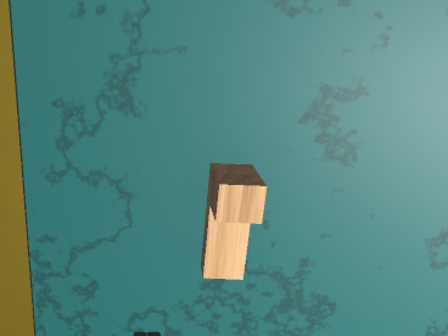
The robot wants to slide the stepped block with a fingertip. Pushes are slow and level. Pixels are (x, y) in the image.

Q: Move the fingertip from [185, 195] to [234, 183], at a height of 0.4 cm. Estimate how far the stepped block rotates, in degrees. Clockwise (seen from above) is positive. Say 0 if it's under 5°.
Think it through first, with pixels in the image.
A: In the image, it goes mostly right.
The center of mass is at [230, 214]. Projected to the push's height, it's at [227, 207].
The push's line passes above the center of mass.
Pushing right, above the center of mass, turns it clockwise.
Answer: 36
